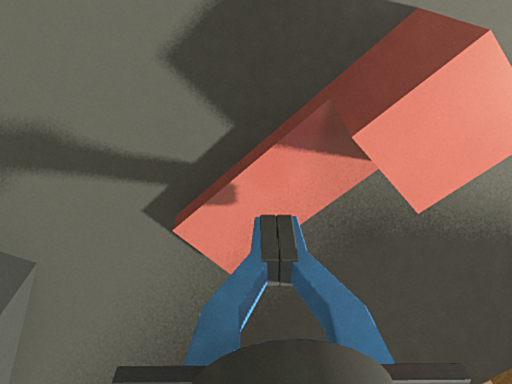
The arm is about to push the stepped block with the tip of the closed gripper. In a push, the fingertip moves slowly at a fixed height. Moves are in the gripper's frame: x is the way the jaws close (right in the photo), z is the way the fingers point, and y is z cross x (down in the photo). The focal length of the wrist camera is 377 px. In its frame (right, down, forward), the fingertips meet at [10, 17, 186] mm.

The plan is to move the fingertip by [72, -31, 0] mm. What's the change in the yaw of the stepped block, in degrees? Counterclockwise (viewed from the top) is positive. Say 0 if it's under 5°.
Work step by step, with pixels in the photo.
The push goes from [275, 226] to [437, 170].
In the photo, it goes mostly right.
The center of mass is at [356, 142]. Projected to the push's height, it's at [365, 157].
The push's line passes below the center of mass.
Pushing right, below the center of mass, turns it counterclockwise.
Answer: 20
